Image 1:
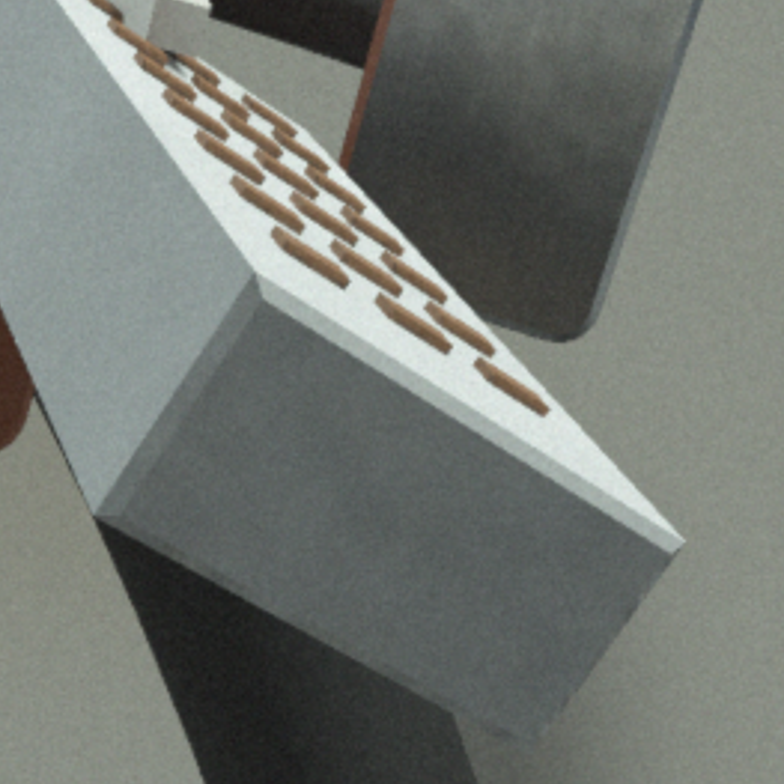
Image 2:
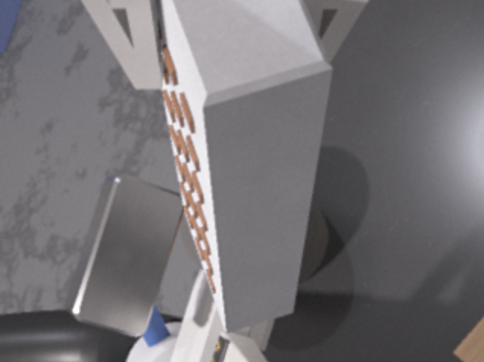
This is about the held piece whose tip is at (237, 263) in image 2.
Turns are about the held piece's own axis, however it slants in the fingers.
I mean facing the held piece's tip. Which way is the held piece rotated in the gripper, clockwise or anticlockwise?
Clockwise

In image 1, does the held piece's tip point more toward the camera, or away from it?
Toward

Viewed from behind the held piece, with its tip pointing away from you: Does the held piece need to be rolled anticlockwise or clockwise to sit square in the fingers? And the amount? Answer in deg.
Clockwise, 18 deg

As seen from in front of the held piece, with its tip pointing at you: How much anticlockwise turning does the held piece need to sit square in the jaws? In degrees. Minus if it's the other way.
18

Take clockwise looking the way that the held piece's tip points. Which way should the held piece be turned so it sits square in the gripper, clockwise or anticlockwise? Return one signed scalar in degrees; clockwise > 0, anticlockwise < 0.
18
